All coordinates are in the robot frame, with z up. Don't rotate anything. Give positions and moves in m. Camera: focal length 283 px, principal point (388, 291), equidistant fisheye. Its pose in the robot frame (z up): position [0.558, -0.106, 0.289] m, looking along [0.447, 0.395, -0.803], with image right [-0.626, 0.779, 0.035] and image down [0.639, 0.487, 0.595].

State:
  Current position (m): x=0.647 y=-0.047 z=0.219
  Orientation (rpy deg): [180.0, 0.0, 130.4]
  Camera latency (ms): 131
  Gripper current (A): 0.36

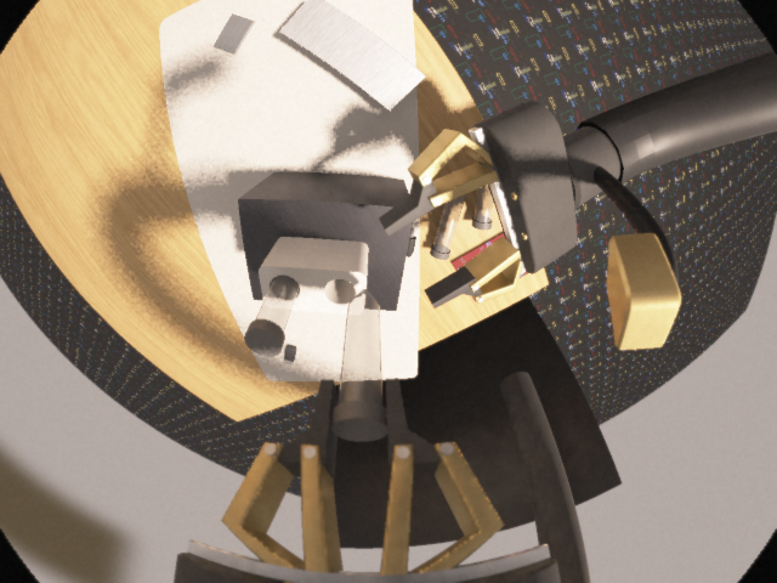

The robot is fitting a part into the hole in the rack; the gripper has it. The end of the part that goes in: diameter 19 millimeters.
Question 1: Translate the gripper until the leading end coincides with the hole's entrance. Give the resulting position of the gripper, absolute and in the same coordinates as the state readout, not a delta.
x=0.664 y=-0.056 z=0.209
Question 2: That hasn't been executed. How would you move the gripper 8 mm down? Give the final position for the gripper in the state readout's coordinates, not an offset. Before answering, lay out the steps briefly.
Now at x=0.647 y=-0.047 z=0.219
Move by x=0.000 y=0.000 z=-0.008
x: 0.647 + 0.000 = 0.647
y: -0.047 + 0.000 = -0.047
z: 0.219 - 0.008 = 0.211
So: x=0.647 y=-0.047 z=0.211
